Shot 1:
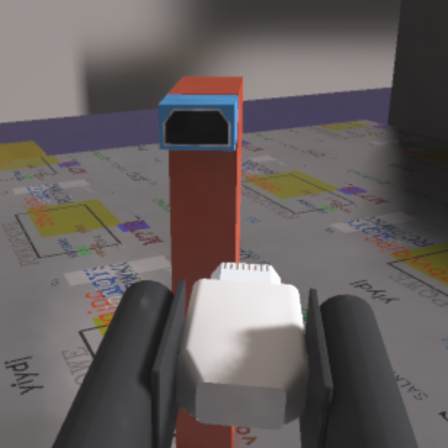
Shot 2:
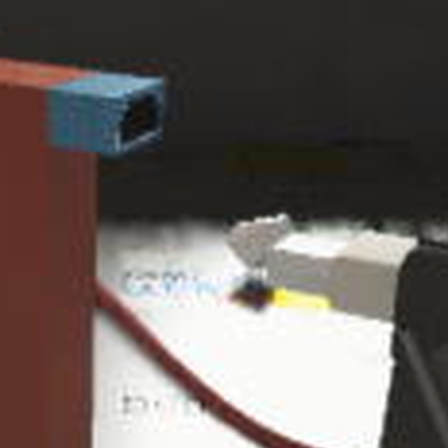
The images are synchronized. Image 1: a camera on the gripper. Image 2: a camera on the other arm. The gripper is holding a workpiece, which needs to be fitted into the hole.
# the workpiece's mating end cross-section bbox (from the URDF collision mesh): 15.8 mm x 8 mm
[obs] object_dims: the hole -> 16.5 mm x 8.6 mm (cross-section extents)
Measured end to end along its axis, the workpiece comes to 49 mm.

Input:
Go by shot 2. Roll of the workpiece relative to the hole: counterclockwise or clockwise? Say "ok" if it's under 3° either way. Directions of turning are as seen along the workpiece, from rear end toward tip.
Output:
ok
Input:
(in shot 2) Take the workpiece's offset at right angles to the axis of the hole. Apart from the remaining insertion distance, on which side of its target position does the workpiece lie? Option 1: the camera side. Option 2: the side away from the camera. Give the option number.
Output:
2
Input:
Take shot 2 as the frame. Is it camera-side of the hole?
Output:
No.
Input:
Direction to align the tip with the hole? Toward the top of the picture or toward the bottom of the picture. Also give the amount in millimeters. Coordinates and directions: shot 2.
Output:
Up, 23.6 mm
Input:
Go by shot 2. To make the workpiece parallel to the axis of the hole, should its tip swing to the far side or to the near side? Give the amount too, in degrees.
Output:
0°
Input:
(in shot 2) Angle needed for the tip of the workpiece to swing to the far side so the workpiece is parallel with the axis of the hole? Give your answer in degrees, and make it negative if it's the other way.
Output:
0
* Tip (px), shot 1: [245, 279]
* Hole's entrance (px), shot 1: [196, 127]
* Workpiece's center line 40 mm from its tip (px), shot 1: [241, 374]
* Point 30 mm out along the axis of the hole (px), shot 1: [181, 156]
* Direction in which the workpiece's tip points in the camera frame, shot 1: [0.12, -0.36, 0.93]
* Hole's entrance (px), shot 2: [140, 117]
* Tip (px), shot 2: [280, 258]
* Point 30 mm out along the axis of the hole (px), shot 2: [277, 137]
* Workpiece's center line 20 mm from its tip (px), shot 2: [375, 275]
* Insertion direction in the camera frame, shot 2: [-0.80, -0.19, 0.57]
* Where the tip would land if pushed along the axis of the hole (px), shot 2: [168, 235]
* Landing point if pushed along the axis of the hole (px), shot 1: [248, 236]
